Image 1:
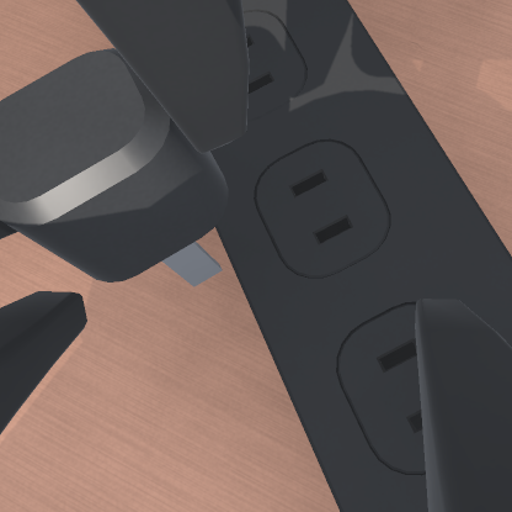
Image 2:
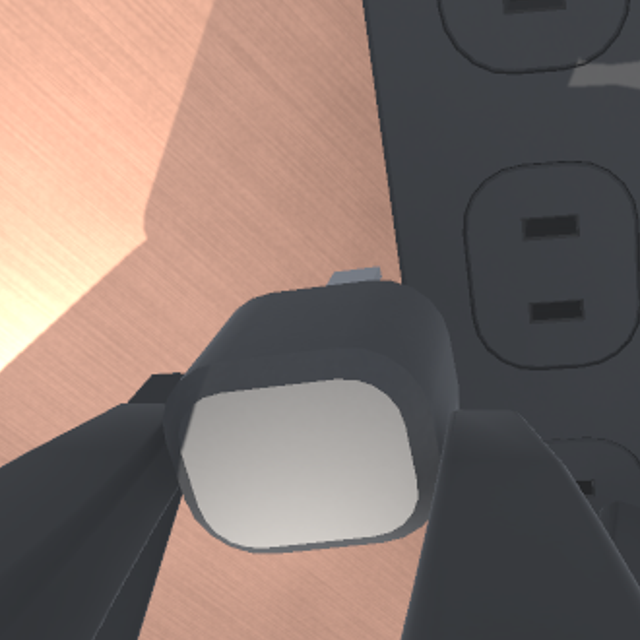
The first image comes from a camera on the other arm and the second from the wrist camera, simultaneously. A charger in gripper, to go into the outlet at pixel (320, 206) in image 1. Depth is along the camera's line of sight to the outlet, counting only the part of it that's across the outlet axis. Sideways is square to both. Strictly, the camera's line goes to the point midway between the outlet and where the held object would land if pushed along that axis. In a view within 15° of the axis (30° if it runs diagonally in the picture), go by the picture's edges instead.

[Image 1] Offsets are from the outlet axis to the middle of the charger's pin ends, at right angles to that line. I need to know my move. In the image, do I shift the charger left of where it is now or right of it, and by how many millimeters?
Right of it, 25.8 mm

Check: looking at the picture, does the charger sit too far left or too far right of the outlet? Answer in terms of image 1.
Too far left

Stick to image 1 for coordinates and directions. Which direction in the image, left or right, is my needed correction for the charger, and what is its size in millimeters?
Right, 25.8 mm

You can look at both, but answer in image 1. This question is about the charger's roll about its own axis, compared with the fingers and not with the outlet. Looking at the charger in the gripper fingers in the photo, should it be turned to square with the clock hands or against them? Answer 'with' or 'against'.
with

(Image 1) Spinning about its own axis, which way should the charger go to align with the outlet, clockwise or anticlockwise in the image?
It should go clockwise.

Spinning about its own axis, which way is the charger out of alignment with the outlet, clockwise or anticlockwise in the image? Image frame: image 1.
It's out anticlockwise.

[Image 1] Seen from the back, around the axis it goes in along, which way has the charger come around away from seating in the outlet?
Counterclockwise
